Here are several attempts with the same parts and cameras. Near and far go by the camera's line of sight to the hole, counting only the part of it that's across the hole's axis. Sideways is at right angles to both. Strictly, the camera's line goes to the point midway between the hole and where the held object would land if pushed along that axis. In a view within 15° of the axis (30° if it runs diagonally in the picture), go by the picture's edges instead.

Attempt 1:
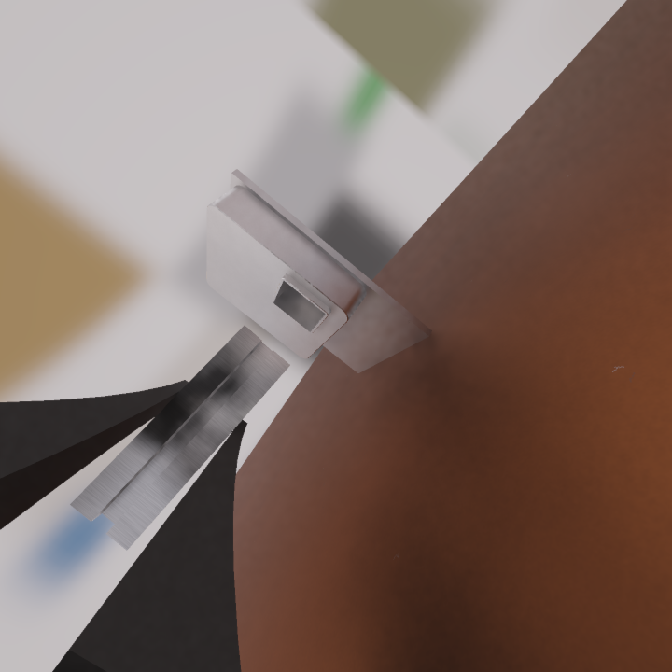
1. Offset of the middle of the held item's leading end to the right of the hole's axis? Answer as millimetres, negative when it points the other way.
1.9
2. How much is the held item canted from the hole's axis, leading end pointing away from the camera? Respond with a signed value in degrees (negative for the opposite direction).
-15
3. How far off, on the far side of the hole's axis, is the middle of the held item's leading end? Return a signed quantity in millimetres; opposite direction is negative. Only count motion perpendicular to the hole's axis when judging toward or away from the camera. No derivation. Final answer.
-5.7
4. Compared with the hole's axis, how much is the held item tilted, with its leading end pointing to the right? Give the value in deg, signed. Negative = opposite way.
2
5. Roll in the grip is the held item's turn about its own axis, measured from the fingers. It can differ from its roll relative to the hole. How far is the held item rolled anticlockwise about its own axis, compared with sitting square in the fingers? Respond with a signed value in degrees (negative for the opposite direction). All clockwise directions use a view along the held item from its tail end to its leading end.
1
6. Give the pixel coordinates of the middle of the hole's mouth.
(297, 308)
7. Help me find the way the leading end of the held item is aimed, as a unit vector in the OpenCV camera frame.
[0.63, -0.73, 0.25]

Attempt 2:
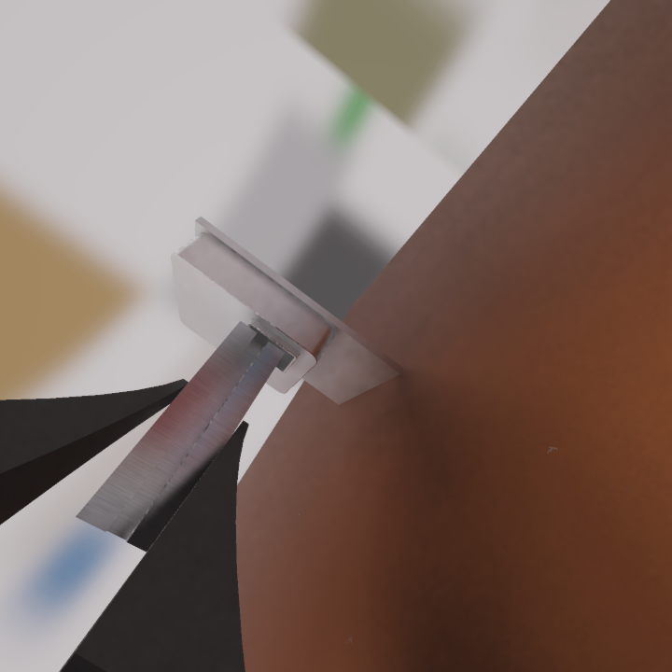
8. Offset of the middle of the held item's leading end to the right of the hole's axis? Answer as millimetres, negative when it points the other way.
-7.5
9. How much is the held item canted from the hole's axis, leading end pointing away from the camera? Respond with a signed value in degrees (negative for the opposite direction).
9
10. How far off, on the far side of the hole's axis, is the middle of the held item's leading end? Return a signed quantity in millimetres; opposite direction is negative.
-0.1
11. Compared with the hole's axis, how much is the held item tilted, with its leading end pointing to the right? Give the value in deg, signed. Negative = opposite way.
-3
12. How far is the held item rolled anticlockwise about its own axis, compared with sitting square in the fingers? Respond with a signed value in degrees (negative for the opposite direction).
-7
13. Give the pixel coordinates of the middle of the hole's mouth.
(267, 350)
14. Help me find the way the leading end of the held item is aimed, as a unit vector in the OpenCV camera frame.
[0.36, -0.69, 0.63]

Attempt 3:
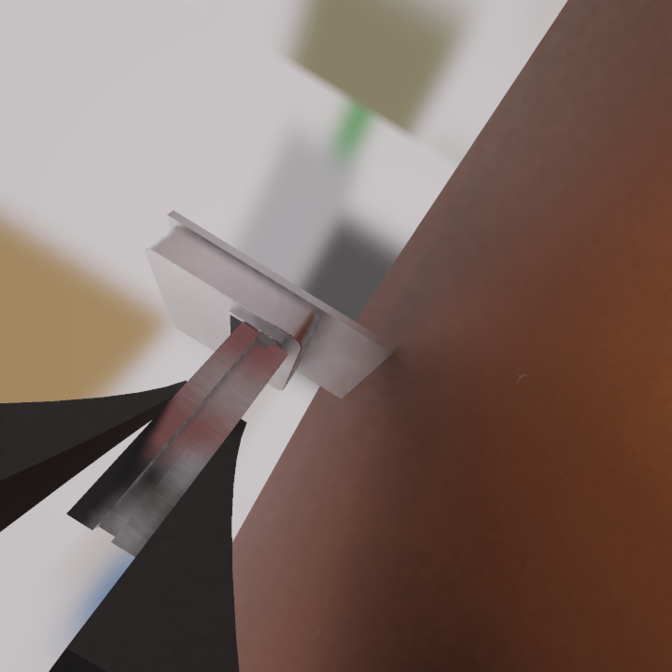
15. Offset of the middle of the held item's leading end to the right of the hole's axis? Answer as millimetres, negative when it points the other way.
6.3
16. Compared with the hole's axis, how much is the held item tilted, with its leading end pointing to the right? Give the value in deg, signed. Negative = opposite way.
2
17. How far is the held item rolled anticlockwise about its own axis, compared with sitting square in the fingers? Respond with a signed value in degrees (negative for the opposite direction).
0
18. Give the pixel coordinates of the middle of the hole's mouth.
(252, 340)
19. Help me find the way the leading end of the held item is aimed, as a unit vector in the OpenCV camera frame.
[0.48, -0.71, 0.51]

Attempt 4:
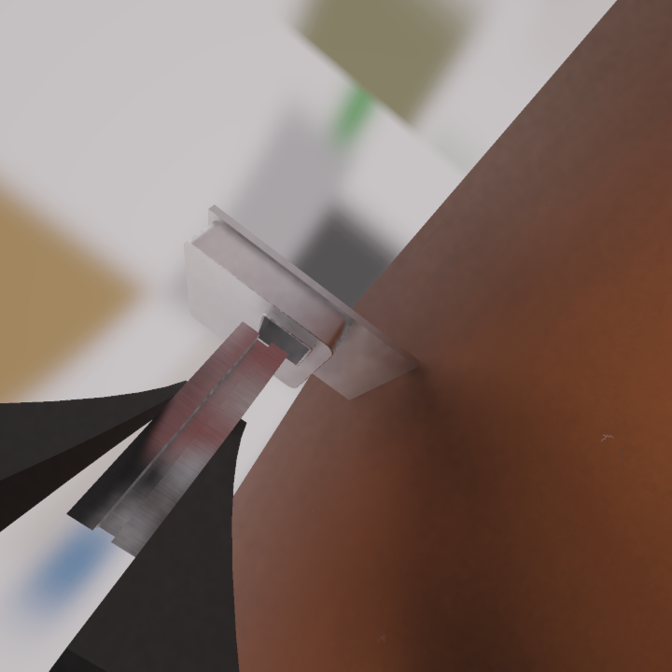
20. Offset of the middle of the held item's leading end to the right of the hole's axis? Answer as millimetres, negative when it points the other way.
-7.3
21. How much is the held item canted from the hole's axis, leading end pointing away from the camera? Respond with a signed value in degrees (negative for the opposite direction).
0
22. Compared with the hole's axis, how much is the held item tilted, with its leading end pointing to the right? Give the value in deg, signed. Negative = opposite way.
0
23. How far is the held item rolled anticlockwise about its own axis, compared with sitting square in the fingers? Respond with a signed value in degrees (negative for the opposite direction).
0
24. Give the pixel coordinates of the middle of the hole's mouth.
(281, 342)
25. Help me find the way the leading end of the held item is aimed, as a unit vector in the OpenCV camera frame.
[0.48, -0.71, 0.51]

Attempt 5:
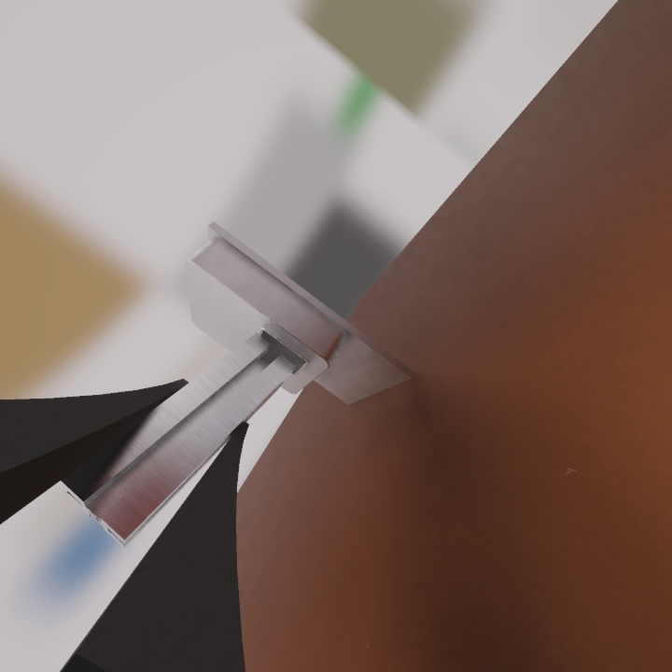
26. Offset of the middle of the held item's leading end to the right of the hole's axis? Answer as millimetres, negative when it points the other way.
-2.6
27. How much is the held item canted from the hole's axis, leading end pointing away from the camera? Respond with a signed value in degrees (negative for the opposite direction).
17
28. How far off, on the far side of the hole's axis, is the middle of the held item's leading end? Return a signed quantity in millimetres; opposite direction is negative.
3.7
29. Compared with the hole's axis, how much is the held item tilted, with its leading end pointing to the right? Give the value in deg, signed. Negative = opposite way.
9
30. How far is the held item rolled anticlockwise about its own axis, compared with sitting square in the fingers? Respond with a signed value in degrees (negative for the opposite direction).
1
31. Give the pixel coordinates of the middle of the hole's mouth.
(279, 354)
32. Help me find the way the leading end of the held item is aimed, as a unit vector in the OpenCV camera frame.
[0.47, -0.50, 0.73]

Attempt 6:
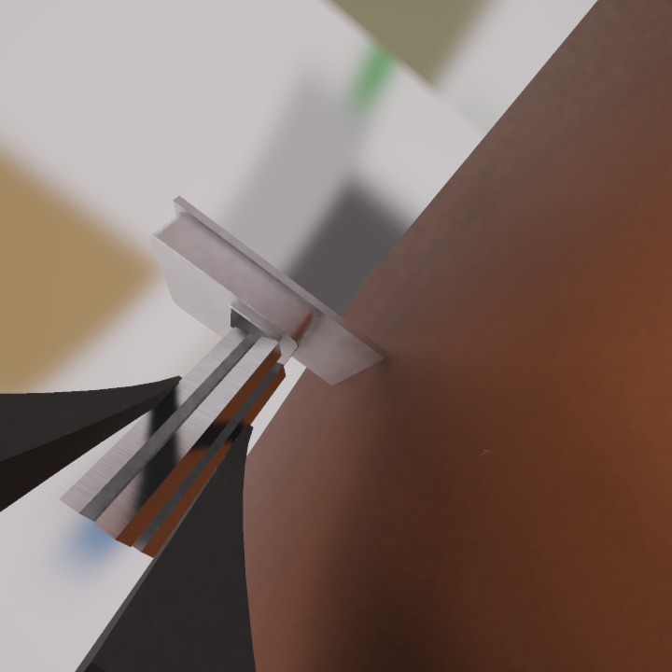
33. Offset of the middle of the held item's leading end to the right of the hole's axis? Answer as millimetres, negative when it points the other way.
11.6
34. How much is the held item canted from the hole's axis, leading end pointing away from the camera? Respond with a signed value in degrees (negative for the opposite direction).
14
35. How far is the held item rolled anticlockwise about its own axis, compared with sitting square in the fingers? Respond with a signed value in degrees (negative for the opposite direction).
30
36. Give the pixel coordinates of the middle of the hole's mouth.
(251, 332)
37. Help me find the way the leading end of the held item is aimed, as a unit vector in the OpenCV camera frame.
[0.42, -0.64, 0.64]
